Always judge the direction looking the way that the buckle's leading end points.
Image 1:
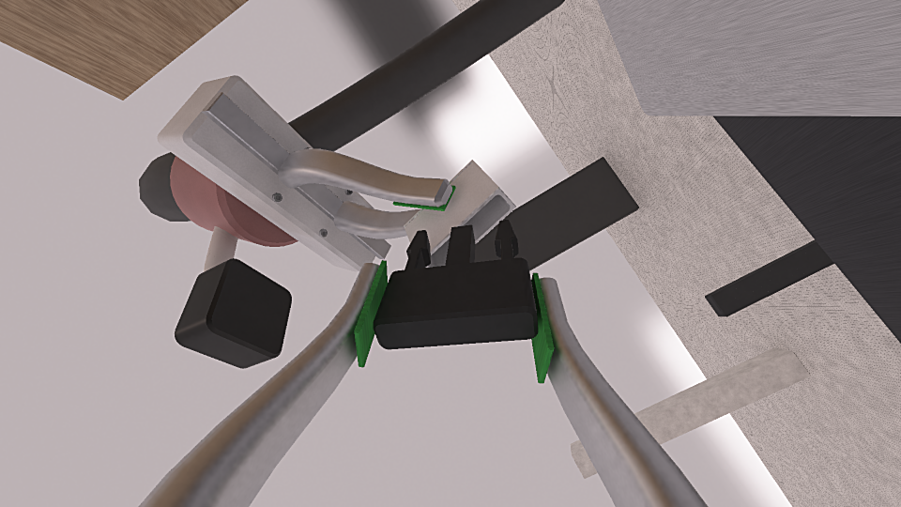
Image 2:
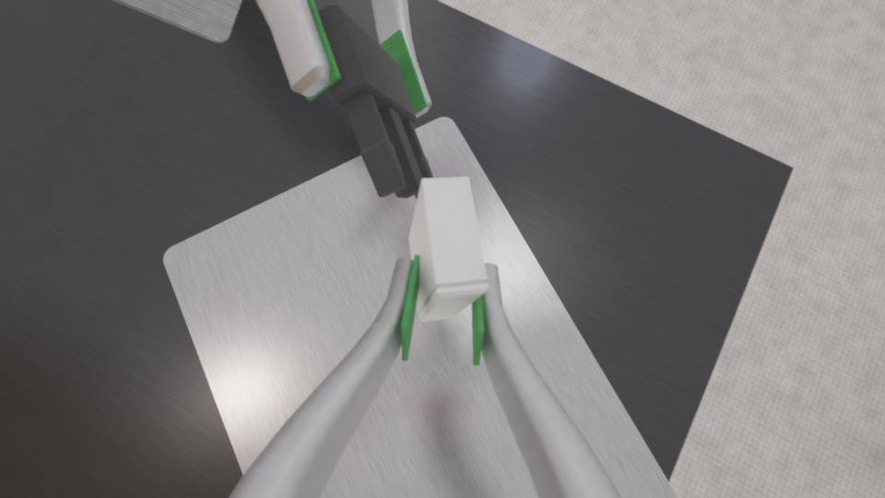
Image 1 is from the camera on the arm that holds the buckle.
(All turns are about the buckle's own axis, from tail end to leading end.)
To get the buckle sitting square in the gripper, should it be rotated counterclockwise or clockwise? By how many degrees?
13 deg clockwise
